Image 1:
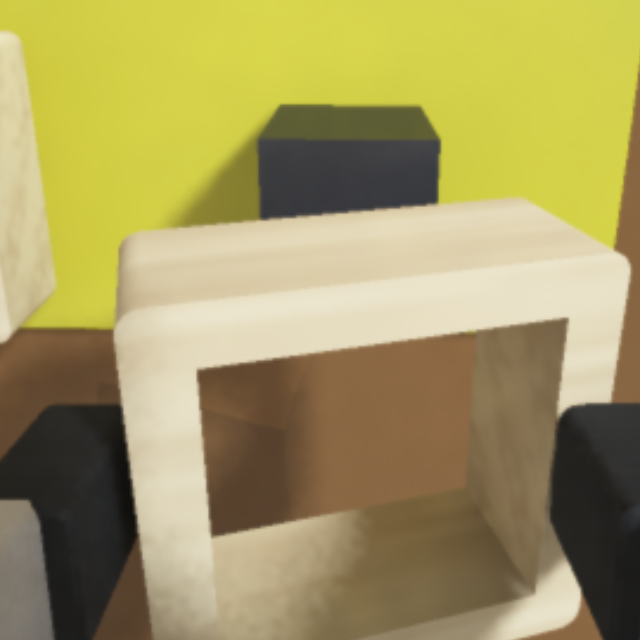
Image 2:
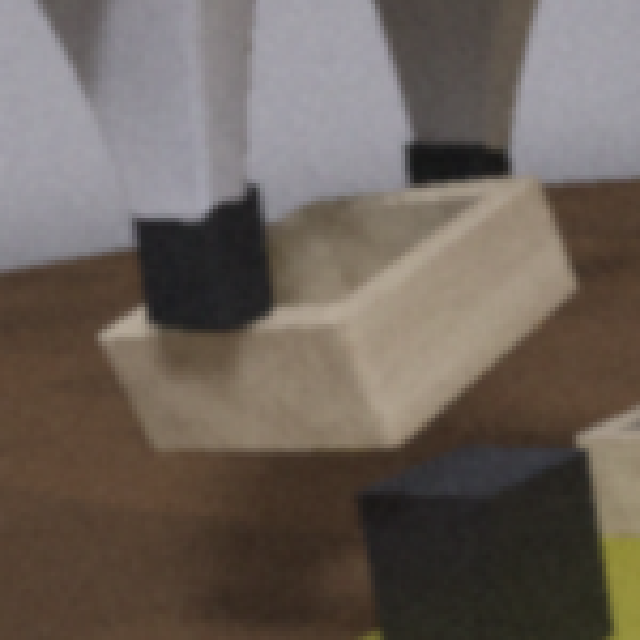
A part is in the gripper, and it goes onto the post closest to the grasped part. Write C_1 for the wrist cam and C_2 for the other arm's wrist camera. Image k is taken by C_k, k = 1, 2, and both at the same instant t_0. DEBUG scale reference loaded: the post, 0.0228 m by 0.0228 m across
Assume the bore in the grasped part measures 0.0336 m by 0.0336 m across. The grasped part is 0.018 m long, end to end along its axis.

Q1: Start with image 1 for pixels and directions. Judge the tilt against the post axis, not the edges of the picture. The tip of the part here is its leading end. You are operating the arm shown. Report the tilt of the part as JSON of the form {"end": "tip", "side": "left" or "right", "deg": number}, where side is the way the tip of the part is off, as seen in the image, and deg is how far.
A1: {"end": "tip", "side": "left", "deg": 16}
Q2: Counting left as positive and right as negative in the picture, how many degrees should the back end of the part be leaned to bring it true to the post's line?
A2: 16°
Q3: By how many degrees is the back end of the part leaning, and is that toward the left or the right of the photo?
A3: 16°, toward the right.
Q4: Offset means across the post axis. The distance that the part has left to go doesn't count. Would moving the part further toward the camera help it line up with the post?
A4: Yes
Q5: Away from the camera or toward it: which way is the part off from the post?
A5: away
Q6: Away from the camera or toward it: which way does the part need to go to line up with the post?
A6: toward
